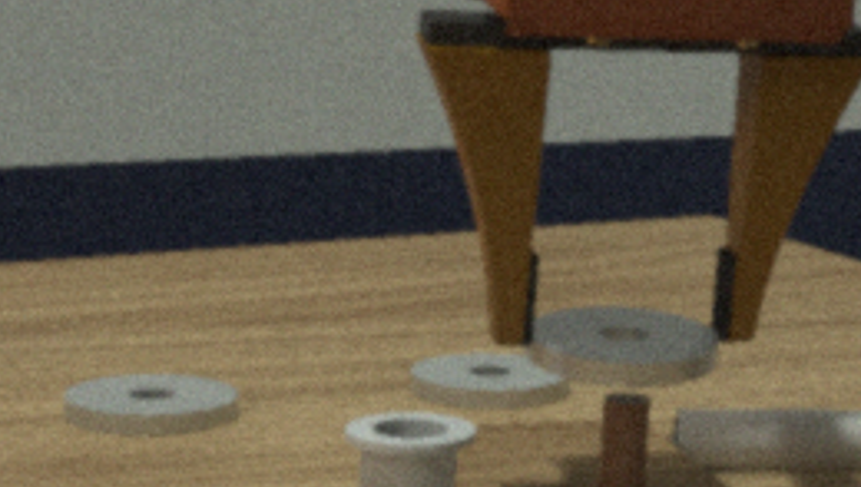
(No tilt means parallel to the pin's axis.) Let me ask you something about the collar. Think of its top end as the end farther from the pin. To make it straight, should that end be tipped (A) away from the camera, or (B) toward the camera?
A
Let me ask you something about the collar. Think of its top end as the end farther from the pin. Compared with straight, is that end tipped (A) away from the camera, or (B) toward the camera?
B
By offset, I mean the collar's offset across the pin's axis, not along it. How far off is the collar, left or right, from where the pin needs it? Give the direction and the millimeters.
1.9 mm left
